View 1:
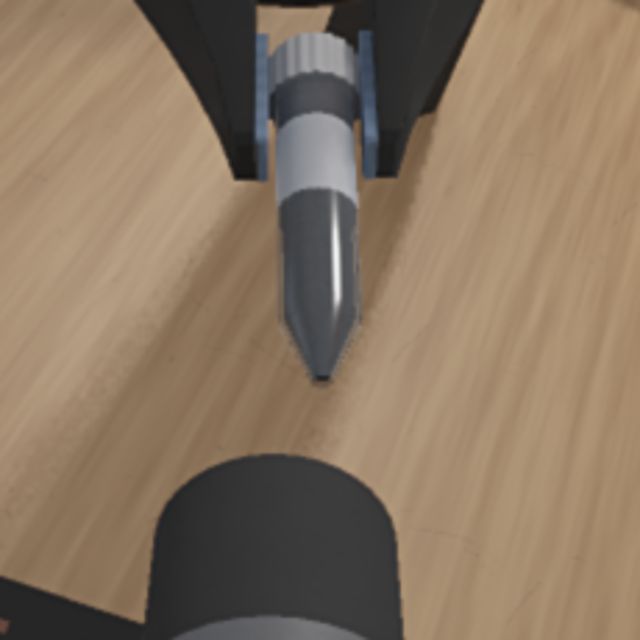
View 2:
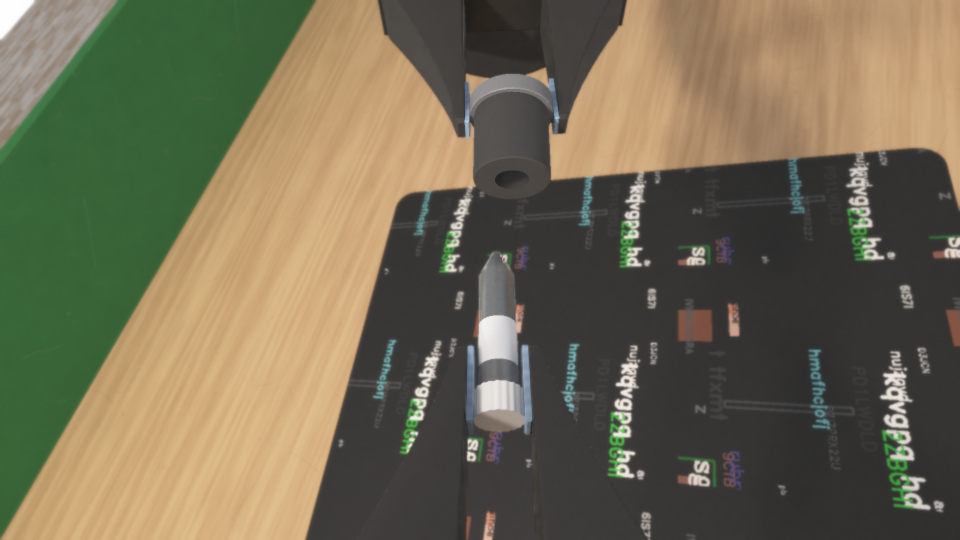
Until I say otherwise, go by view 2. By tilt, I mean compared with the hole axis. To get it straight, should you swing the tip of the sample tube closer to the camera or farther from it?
closer
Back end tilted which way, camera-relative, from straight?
Toward the camera.
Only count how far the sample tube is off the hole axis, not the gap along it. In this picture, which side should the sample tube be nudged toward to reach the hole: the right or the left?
It should be nudged toward the right.
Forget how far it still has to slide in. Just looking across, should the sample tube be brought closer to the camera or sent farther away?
farther away
